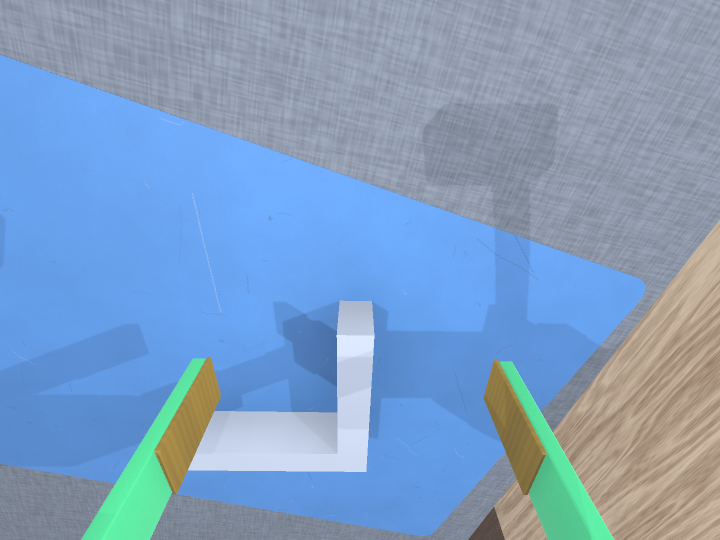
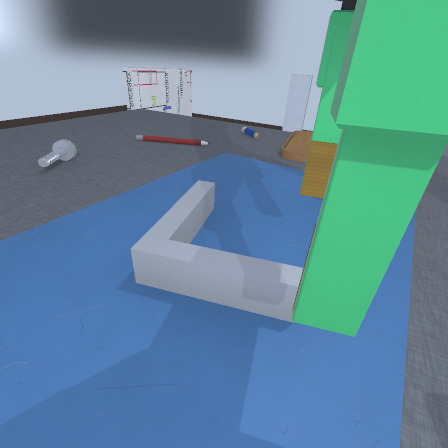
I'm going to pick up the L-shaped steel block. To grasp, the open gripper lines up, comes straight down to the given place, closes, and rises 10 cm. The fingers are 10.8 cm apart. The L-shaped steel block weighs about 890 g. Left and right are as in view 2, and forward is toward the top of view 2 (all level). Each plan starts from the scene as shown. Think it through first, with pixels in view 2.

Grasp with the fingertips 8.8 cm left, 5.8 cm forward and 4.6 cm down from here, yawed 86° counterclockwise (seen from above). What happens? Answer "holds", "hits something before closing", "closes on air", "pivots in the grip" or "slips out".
Open fingertips: [117, 224] and [237, 255]
Their height above the table: 1.2 cm
Way in: clear.
The fingers overlap it by 1.8 cm from their tips.
Width at the pads: 1.8 cm
Once gripped, the pads press on it head-on.
Weight: about 890 g
Center of mass: [198, 243], 2.3 cm horizontally from the middle of where it's gripped
The pads can hold that.
Answer: holds

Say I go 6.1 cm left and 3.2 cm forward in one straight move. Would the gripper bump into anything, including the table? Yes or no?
Path of the gripper's tip: [317, 238] to [207, 205]
Height above the table: 5.7 cm to 5.7 cm
Nothing is in the way.
Answer: No

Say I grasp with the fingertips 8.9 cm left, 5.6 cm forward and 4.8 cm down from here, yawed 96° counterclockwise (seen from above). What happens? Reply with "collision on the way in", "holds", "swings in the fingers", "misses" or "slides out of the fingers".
Open fingertips: [109, 233] and [239, 252]
Their height above the table: 0.9 cm
Way in: clear.
The fingers overlap it by 2.0 cm from their tips.
Width at the pads: 1.9 cm
Once gripped, the pads press on it head-on.
Weight: about 890 g
Center of mass: [198, 243], 2.3 cm horizontally from the middle of where it's gripped
The pads can hold that.
Answer: holds

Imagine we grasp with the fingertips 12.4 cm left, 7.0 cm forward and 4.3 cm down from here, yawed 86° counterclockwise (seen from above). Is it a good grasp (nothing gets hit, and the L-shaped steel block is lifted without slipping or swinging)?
Open fingertips: [80, 213] and [191, 241]
Their height above the table: 1.4 cm
Way in: clear.
The fingers overlap it by 1.5 cm from their tips.
Width at the pads: 1.7 cm
Once gripped, the pads press on it head-on.
Weight: about 890 g
Center of mass: [198, 243], 2.3 cm horizontally from the middle of where it's gripped
The pads can hold that.
Answer: Yes.

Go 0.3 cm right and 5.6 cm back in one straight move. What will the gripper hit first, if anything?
Path of the gripper's tip: [317, 238] to [372, 325]
Height above the table: 5.7 cm to 5.7 cm
Nothing is in the way.
Answer: Nothing

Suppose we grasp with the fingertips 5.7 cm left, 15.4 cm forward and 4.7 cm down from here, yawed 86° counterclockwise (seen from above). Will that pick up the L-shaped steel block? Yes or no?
Open fingertips: [172, 184] and [263, 202]
Their height above the table: 1.0 cm
Way in: clear.
Between the pads: nothing. They close 0.6 cm to the side of it.
Answer: No
